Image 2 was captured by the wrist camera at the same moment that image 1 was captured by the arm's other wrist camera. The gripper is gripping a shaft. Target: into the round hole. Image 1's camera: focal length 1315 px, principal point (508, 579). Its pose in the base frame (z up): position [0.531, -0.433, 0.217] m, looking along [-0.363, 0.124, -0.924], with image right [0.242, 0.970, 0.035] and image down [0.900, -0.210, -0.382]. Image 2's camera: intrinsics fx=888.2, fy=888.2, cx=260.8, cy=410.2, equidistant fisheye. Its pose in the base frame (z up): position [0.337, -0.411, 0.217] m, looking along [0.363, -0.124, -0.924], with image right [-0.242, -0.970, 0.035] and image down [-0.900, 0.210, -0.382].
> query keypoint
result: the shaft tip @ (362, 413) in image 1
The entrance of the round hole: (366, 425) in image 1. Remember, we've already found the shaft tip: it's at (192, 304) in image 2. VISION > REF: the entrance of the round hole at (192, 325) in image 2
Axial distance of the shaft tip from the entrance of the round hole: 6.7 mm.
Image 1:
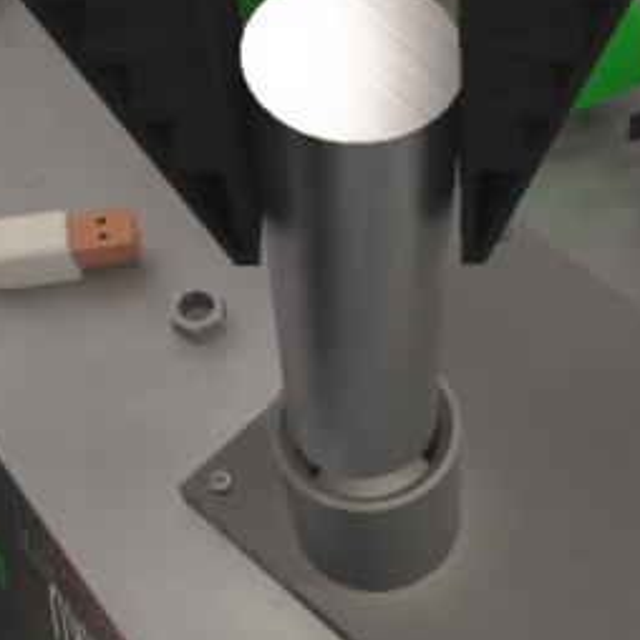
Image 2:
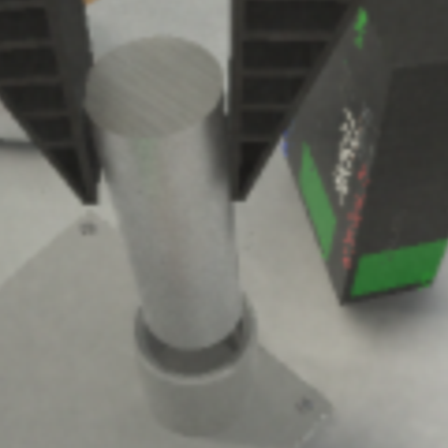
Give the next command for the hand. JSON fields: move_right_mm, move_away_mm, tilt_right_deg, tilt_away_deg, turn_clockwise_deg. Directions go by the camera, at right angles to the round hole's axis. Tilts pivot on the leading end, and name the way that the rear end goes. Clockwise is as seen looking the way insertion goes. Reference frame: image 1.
{"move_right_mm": 0.3, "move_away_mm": 1.7, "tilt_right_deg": -3, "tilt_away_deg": 0, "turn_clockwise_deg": 0}
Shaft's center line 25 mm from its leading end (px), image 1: (360, 317)
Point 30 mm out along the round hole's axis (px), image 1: (351, 314)
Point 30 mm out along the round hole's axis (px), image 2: (187, 254)
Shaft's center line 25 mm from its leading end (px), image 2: (181, 243)
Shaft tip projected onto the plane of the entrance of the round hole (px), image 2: (193, 319)
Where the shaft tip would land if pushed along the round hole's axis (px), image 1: (365, 435)
